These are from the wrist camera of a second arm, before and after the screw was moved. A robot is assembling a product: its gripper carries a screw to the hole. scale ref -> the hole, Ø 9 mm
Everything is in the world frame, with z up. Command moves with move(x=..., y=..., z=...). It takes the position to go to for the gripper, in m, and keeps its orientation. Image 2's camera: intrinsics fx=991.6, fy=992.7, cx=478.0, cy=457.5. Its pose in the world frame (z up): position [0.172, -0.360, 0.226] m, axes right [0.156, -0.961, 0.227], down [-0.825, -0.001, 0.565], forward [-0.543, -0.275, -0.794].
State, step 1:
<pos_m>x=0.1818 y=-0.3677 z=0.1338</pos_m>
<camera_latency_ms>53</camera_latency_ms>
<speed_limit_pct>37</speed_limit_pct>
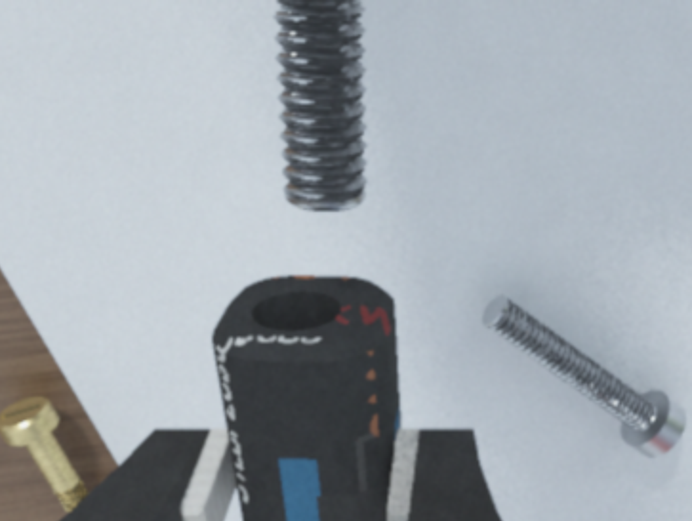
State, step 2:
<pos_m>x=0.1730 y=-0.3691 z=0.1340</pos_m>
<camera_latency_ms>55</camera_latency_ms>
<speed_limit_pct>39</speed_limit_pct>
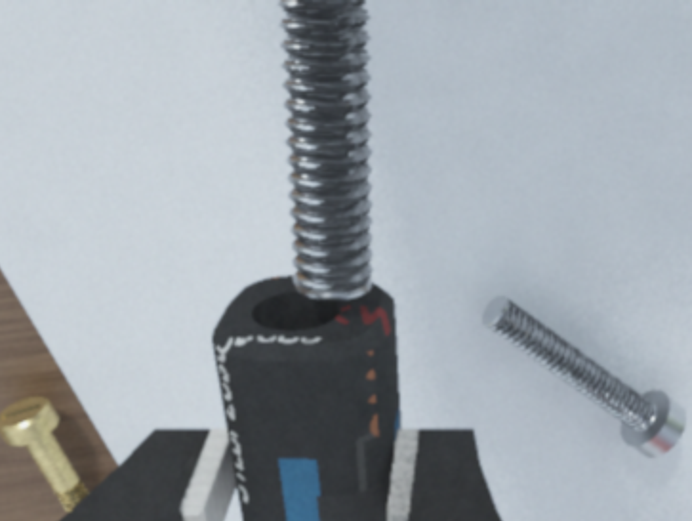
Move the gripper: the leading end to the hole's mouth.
move(x=0.1697, y=-0.3657, z=0.1331)
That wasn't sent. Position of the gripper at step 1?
x=0.1818 y=-0.3677 z=0.1338
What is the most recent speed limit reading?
39%
